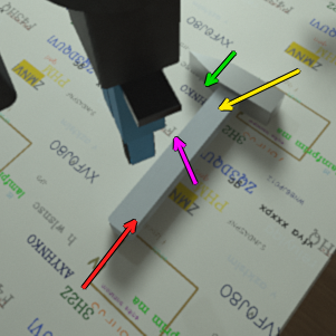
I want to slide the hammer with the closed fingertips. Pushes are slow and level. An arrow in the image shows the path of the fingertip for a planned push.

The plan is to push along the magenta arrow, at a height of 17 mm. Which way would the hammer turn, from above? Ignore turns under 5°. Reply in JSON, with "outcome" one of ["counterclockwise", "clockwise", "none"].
{"outcome": "clockwise"}

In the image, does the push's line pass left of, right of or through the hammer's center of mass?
Left of it

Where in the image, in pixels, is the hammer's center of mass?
(233, 95)

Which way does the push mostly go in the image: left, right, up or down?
up

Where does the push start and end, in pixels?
From (195, 182) to (176, 139)
